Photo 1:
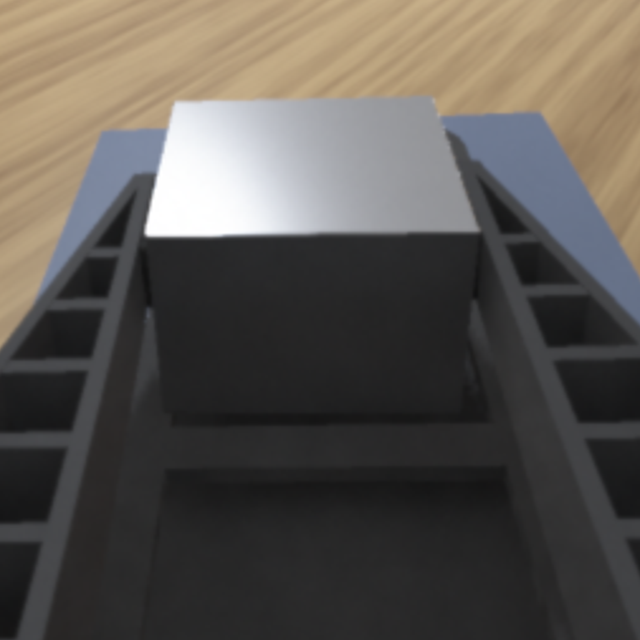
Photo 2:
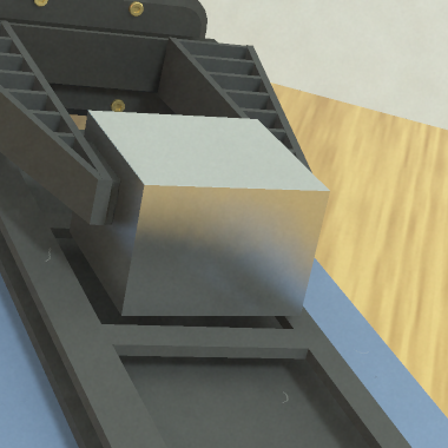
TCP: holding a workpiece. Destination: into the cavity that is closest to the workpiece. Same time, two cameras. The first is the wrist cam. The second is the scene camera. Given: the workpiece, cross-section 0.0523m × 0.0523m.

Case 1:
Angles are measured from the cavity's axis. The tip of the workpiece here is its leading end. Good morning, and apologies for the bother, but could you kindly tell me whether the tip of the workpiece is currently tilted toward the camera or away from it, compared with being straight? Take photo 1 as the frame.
Away
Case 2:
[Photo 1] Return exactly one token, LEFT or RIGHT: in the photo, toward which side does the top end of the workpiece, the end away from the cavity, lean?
RIGHT
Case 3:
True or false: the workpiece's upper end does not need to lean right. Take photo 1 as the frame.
true
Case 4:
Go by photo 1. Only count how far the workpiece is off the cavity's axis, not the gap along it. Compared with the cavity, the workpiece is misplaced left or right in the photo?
Left
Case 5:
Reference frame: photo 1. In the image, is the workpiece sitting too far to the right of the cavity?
No
